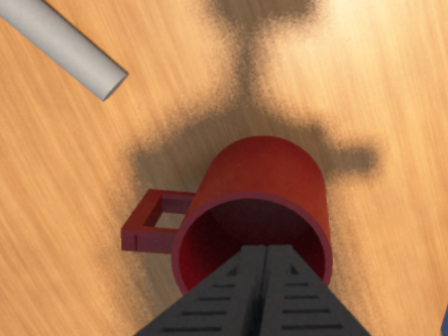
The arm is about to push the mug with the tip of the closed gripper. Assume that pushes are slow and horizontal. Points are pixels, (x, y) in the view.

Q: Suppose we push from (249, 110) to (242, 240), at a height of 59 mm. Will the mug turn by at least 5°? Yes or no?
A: No
